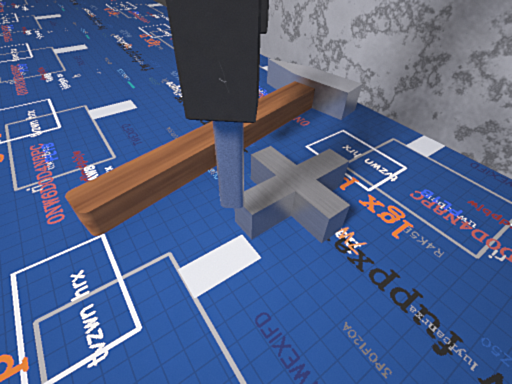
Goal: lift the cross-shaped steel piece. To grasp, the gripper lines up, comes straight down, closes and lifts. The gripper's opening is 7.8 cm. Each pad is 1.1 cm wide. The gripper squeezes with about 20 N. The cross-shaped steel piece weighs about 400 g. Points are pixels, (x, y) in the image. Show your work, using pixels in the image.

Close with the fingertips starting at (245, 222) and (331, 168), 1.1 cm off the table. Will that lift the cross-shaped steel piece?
Way in: a finger hits the cross-shaped steel piece at (343, 158).
Answer: No.
